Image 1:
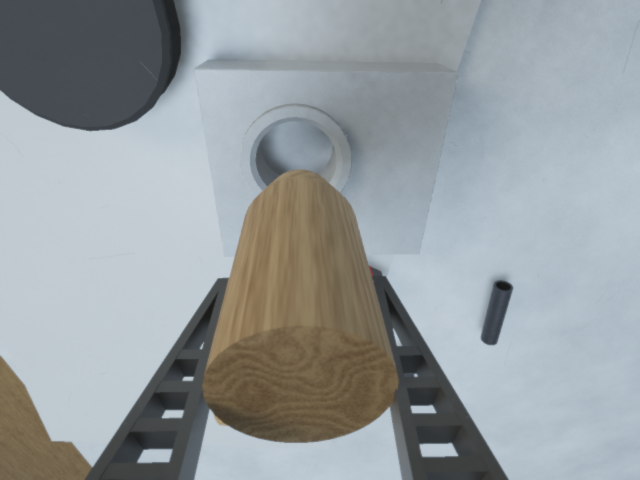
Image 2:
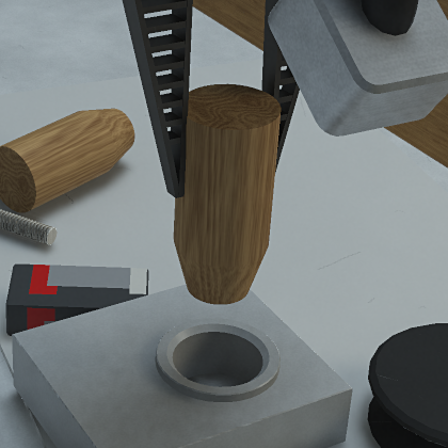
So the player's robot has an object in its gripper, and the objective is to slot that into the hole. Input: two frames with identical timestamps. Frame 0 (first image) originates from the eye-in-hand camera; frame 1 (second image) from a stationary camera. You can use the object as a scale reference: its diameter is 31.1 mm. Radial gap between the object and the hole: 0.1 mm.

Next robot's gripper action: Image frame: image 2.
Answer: Shift the object 1.6 mm right. Then slide it straight in.
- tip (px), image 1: (300, 200)
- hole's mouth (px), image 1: (296, 164)
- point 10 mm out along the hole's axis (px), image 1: (296, 174)
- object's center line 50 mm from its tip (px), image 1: (301, 315)
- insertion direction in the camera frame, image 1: [-0.05, -0.55, 0.83]
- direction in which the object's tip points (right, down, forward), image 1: [-0.05, -0.55, 0.83]
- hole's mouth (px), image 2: (218, 354)
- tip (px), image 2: (217, 286)
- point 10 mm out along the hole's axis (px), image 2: (219, 330)
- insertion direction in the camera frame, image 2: [-0.02, 0.85, 0.53]
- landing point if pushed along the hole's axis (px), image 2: (213, 354)
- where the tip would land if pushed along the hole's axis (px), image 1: (300, 165)
